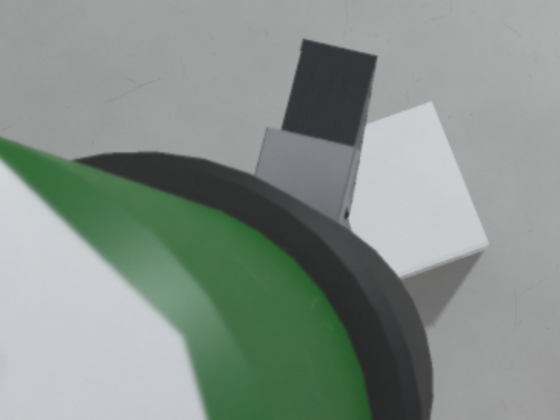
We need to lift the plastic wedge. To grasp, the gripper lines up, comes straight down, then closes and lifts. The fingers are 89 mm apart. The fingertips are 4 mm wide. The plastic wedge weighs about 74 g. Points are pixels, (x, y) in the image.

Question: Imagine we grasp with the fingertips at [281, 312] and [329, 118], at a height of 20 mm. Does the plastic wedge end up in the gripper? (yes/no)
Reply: no
